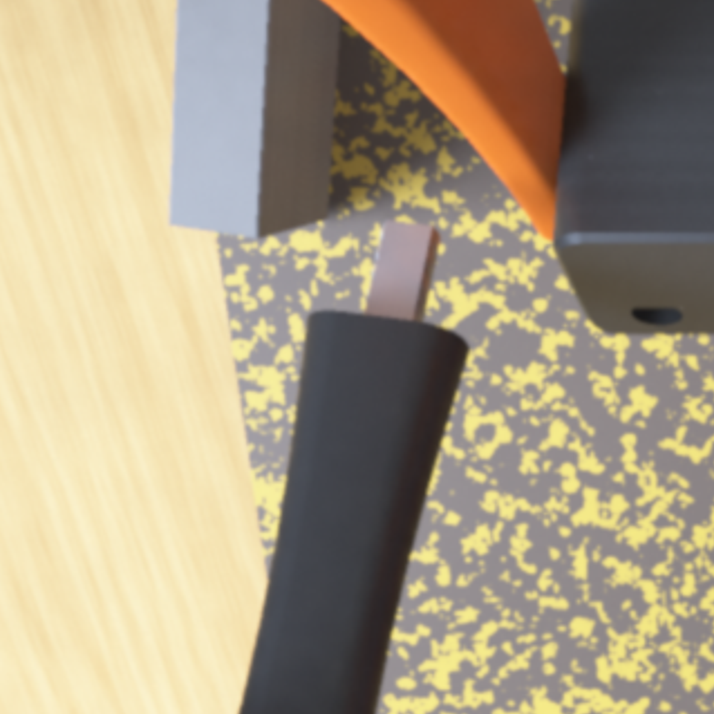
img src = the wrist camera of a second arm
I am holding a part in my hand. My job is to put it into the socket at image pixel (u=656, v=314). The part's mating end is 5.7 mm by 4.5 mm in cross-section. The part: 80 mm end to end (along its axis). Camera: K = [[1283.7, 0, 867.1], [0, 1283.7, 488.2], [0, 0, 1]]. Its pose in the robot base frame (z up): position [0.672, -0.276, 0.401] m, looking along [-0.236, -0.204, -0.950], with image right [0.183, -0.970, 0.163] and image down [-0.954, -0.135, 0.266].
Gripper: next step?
Tilt the part's rear end 5° right, pivoting on its tip. Turn it 7° counterclockwise, as seen from its rear end. Move the part 26.8 mm right and 15.1 mm to the far side. Then guide it straight in.
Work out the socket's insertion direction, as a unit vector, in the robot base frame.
[0.84, 0.07, -0.53]
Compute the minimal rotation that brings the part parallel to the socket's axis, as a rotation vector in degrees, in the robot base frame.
[3, 1, 4]
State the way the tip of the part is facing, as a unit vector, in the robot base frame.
[0.86, -0.02, -0.52]
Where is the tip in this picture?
[412, 229]
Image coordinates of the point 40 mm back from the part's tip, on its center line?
[330, 609]
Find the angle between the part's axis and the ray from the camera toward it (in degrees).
65°
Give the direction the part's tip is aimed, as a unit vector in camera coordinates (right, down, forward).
[0.09, -0.95, 0.29]
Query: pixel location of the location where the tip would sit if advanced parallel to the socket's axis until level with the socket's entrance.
[412, 226]
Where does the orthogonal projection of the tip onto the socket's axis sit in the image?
[656, 317]
